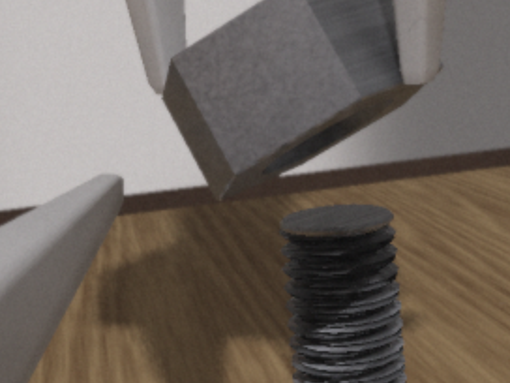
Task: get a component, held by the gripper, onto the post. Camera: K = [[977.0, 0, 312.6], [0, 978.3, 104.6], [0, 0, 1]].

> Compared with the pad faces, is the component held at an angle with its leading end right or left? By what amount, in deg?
28° right

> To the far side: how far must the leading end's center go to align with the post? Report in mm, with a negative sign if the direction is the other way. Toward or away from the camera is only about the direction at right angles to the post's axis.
28.8

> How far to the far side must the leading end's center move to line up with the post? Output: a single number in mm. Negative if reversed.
28.8

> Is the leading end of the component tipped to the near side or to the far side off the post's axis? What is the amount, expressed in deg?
14° to the near side

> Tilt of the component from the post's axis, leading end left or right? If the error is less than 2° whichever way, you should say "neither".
Right

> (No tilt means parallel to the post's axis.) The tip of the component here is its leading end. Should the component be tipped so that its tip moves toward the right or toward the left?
Its tip should move toward the left.

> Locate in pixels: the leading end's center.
(327, 137)

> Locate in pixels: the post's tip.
(336, 215)

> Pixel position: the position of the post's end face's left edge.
(282, 219)

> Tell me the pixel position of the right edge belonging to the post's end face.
(389, 211)

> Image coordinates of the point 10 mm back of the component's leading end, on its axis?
(292, 74)

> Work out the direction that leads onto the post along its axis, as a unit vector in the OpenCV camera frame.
[0.08, 0.99, 0.09]

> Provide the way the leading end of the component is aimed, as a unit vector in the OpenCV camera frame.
[0.49, 0.86, -0.14]

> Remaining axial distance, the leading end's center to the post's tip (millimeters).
17.1 mm

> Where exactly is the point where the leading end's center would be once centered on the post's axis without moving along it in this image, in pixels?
(327, 114)

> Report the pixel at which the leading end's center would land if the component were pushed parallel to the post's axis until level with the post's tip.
(338, 258)
